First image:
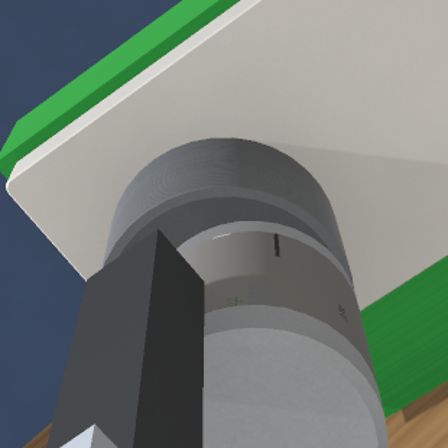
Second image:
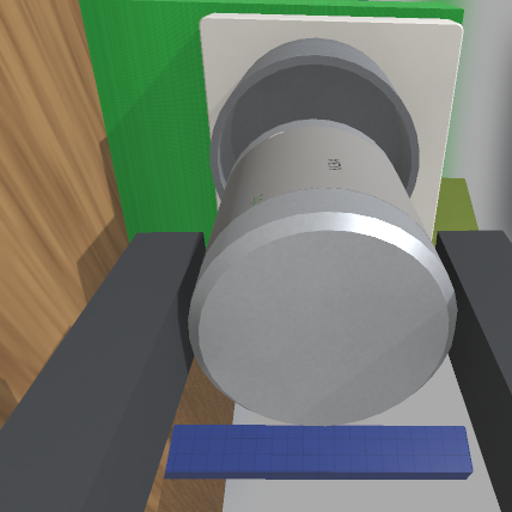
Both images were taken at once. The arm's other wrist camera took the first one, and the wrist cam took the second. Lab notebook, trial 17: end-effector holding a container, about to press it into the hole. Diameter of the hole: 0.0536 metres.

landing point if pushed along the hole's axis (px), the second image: (313, 187)
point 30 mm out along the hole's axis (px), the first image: (229, 375)
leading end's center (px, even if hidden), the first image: (251, 318)
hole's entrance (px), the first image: (227, 308)
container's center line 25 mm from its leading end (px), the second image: (317, 250)
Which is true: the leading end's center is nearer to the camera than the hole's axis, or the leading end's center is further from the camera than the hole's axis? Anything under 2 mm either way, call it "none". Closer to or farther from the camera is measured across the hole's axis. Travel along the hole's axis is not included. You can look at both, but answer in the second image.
further
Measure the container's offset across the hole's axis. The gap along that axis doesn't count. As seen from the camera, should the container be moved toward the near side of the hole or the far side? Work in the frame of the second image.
near
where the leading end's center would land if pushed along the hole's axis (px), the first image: (250, 295)
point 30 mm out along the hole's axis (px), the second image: (314, 213)
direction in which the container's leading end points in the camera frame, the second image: [-0.06, -0.51, 0.86]
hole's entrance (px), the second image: (315, 167)
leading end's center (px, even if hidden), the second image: (313, 204)
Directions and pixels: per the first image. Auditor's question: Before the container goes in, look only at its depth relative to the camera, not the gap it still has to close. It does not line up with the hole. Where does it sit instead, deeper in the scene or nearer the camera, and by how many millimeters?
Nearer the camera, 3.1 mm
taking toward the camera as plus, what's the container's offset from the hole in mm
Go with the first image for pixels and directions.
+3.1 mm
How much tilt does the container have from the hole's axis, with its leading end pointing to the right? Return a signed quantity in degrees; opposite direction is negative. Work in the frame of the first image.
+1.4
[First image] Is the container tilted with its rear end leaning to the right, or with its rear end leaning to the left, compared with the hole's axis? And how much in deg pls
1.4° left
